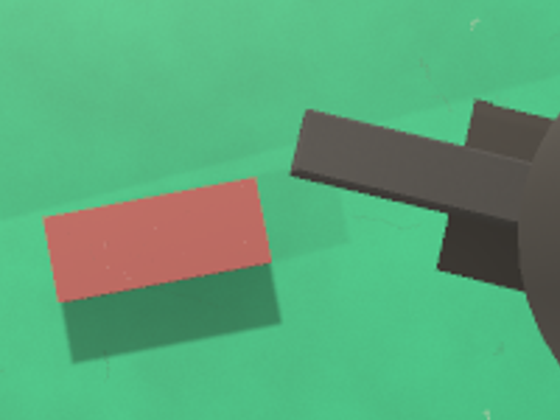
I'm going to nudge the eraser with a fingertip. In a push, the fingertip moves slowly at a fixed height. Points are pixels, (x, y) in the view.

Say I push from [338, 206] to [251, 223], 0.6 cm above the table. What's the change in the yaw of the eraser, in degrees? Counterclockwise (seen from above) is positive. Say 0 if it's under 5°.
0
